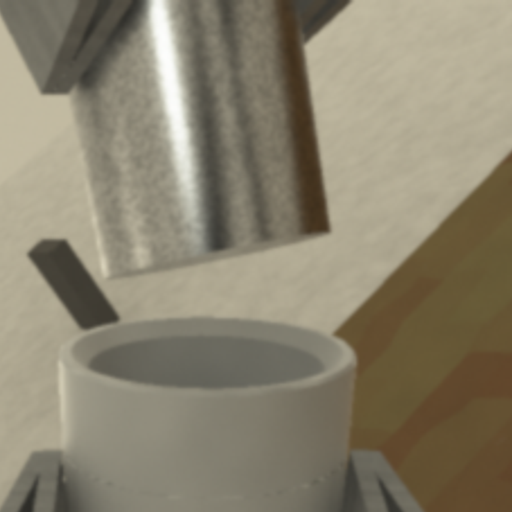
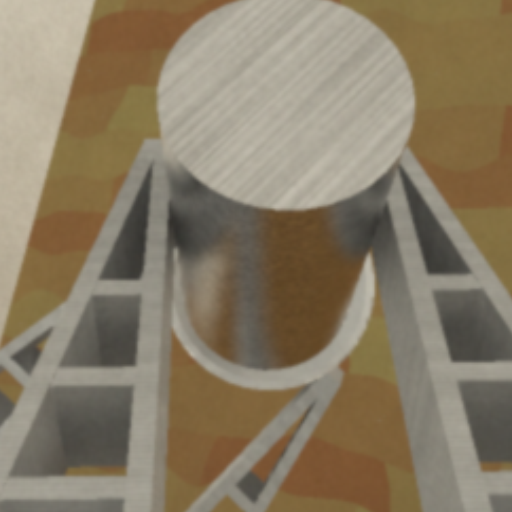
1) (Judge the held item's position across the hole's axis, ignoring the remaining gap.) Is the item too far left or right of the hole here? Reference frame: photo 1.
right

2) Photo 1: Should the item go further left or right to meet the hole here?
left

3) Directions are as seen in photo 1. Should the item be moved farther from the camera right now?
Yes

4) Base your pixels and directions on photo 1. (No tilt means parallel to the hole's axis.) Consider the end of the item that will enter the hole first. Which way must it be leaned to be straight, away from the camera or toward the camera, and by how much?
Away from the camera, 12°

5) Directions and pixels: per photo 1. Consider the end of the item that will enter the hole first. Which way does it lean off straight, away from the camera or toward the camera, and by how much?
Toward the camera, 12°

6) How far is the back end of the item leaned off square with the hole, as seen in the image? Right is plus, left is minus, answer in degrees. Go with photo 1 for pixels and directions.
-12°
